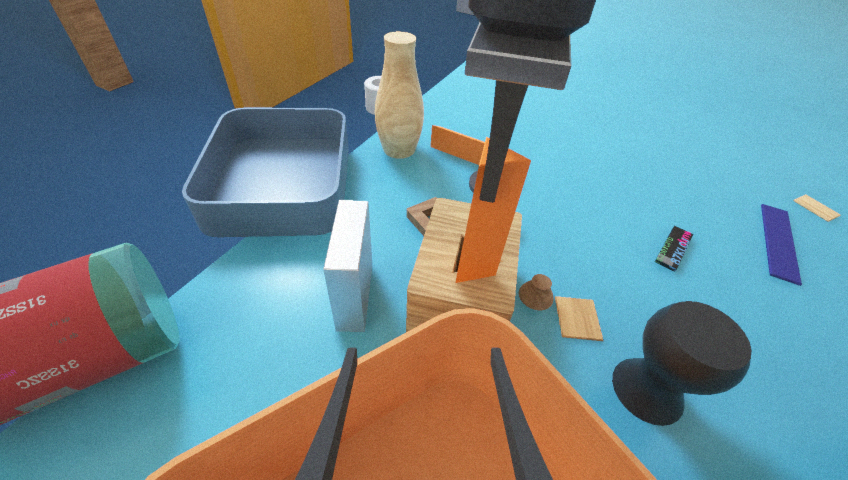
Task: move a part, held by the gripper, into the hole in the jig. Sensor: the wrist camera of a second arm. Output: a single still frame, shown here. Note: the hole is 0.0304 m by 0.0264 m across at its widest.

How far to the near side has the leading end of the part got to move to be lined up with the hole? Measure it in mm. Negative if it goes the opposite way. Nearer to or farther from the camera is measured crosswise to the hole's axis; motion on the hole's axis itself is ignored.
-11.9
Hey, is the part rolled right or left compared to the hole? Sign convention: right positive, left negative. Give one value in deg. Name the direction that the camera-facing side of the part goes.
-1
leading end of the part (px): (471, 270)
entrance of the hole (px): (472, 255)
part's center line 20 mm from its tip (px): (476, 246)
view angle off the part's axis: 42°
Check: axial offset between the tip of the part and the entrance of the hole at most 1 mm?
yes
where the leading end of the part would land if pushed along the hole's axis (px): (470, 270)
